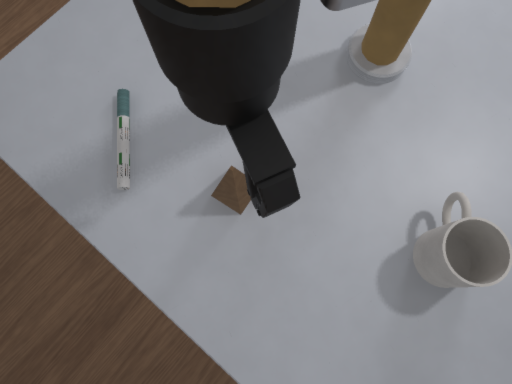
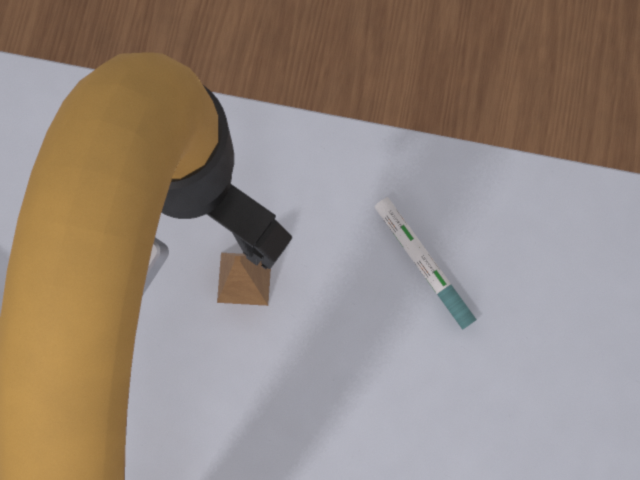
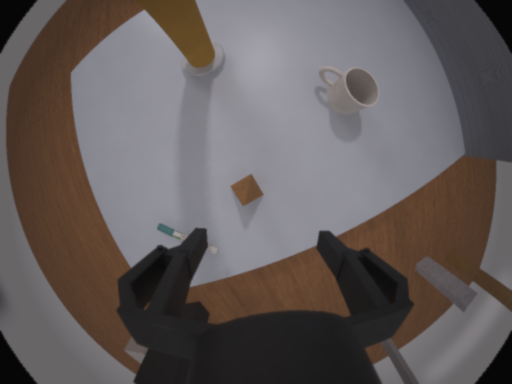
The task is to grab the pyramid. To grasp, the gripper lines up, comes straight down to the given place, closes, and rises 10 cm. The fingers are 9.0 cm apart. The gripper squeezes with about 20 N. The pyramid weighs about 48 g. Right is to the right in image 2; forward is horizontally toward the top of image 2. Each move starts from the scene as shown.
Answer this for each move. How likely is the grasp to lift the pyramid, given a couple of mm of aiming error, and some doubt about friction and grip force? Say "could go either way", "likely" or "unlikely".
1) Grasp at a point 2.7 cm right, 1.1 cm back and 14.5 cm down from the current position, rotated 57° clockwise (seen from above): likely
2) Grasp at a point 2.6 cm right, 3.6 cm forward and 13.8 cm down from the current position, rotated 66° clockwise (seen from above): unlikely
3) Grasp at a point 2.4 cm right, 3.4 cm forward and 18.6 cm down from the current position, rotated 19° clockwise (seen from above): unlikely
